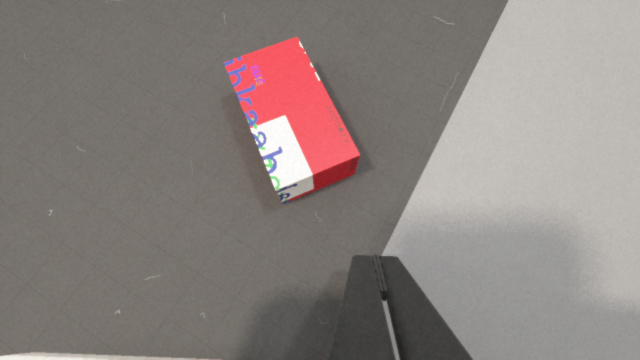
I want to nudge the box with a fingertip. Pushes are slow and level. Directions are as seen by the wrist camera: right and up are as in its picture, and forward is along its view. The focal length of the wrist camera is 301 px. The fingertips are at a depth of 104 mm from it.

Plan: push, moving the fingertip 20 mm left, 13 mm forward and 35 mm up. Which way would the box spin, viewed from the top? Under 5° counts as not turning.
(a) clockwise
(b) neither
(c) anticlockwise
b

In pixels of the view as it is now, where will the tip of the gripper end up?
(316, 160)

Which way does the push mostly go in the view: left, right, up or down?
up

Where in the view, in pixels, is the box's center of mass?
(290, 119)

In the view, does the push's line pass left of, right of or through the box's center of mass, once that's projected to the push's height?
Through it

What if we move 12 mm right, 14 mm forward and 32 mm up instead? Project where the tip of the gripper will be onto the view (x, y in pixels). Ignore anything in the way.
(399, 169)

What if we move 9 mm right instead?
(402, 259)
